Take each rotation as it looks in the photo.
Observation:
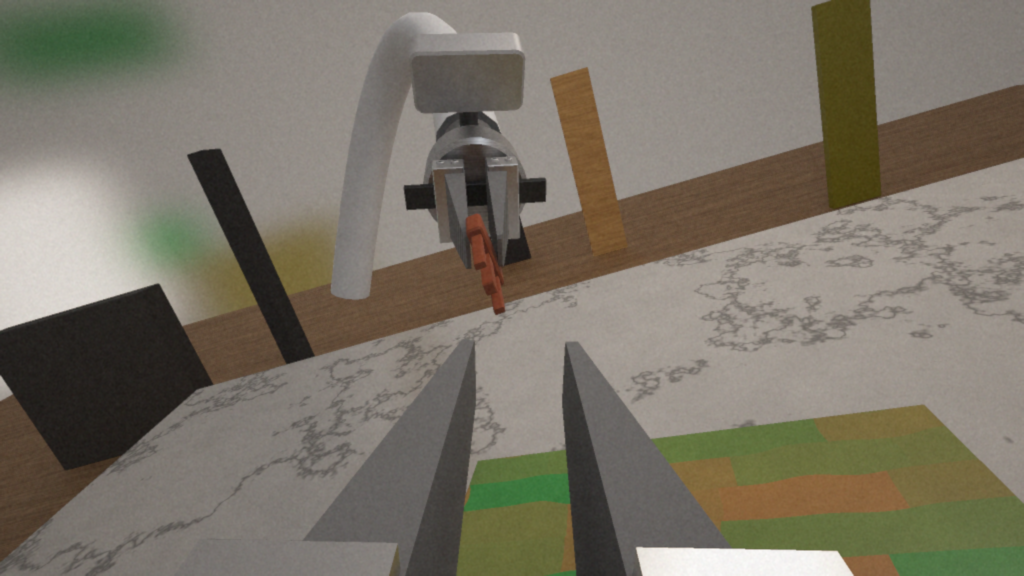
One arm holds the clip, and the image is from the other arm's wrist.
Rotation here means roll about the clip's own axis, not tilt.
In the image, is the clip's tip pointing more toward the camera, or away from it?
Toward
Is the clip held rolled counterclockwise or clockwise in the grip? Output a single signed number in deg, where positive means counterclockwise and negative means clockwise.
17
